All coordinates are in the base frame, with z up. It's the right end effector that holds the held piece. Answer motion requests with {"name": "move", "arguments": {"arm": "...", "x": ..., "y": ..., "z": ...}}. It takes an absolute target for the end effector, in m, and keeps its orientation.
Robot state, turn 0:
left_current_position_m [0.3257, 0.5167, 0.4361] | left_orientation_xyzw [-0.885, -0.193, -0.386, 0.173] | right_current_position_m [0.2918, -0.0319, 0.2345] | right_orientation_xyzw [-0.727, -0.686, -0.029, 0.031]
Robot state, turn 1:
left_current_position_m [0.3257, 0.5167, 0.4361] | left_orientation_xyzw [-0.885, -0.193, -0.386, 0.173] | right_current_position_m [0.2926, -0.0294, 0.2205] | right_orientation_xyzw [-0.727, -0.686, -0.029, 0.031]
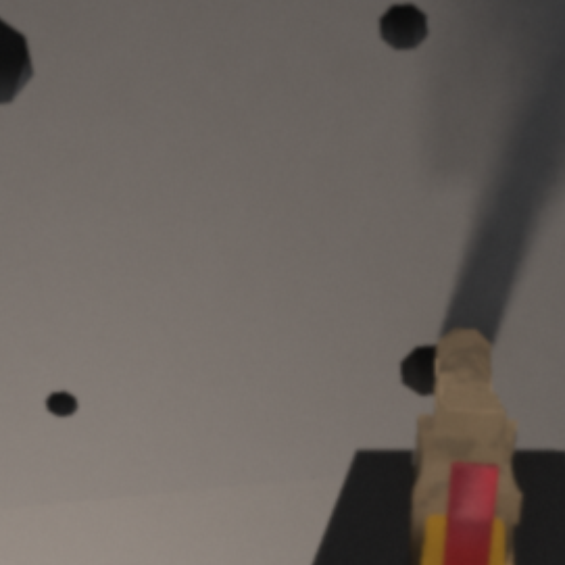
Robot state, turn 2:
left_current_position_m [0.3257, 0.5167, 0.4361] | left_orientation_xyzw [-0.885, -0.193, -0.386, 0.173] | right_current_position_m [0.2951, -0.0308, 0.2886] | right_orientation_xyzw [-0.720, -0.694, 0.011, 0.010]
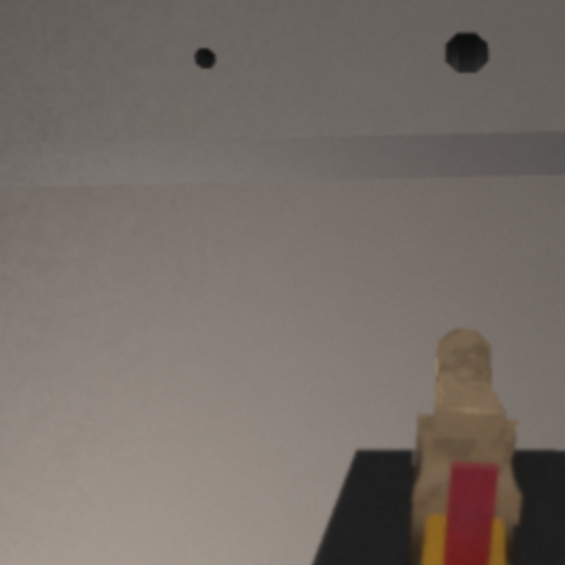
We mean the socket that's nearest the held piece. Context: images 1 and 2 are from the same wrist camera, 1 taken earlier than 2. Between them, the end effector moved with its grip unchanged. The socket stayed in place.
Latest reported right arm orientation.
[-0.720, -0.694, 0.011, 0.010]
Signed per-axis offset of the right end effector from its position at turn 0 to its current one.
[0.0033, 0.0011, 0.0541]
